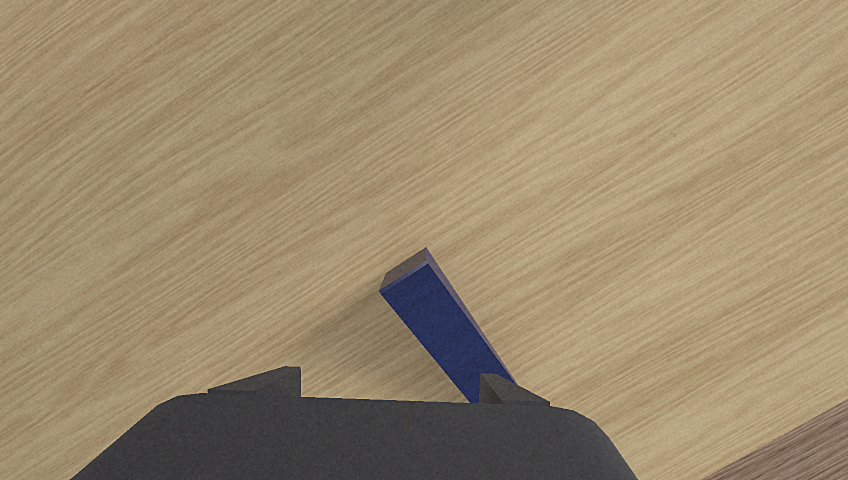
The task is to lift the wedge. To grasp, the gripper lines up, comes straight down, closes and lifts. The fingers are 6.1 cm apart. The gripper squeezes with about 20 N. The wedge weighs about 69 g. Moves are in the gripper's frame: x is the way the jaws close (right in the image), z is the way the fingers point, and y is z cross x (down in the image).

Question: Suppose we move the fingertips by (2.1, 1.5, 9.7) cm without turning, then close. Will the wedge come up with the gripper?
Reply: No.

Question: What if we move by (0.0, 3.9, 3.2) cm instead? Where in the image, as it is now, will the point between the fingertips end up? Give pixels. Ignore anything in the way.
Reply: (393, 442)

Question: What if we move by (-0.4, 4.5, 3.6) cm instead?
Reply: (384, 448)
